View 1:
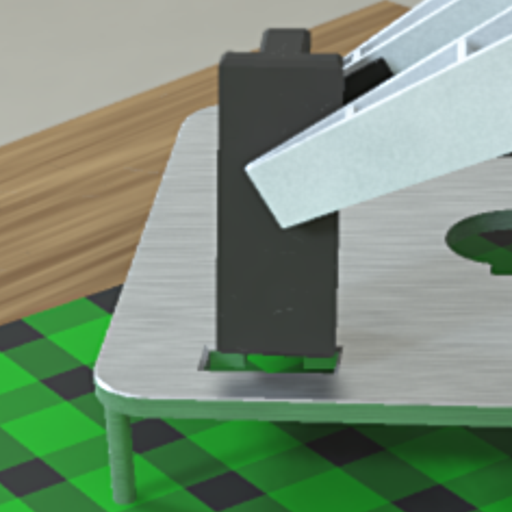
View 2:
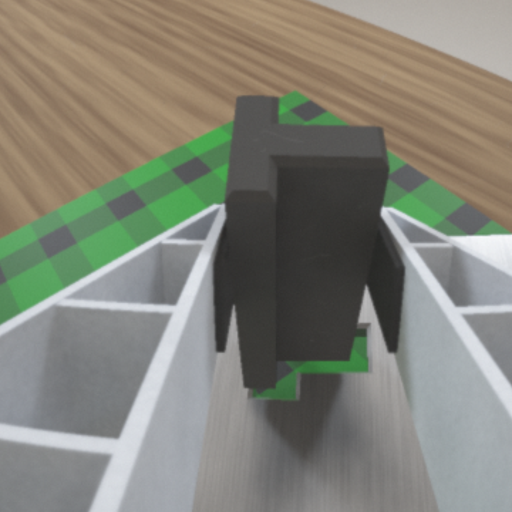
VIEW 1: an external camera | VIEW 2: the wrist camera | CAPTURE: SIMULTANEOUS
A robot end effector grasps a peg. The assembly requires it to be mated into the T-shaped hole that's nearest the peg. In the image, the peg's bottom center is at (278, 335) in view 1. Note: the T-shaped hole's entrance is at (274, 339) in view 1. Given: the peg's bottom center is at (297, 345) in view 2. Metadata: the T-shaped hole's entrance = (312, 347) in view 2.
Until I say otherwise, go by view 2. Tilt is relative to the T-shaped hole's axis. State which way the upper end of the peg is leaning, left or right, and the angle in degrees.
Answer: Right, 5 degrees

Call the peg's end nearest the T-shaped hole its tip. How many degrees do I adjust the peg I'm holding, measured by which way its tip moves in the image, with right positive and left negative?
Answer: 5°

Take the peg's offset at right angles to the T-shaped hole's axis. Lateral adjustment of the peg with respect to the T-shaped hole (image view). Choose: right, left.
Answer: Right

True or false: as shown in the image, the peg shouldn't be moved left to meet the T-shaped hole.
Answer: True
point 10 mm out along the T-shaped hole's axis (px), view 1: (272, 297)
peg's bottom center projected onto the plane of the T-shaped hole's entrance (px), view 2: (297, 351)
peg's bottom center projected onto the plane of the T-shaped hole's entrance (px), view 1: (279, 347)
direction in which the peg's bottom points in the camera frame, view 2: [-0.05, 0.72, 0.69]

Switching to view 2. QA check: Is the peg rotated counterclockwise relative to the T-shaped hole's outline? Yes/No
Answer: Yes

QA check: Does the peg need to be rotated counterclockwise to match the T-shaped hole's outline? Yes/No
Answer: No

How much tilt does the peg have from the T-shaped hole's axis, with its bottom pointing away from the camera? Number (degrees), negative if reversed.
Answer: +4

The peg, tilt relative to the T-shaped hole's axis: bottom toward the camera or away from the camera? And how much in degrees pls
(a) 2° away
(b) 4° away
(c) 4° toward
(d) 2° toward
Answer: b
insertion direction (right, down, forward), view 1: [0.16, 0.90, 0.41]
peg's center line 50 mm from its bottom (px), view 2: (305, 202)
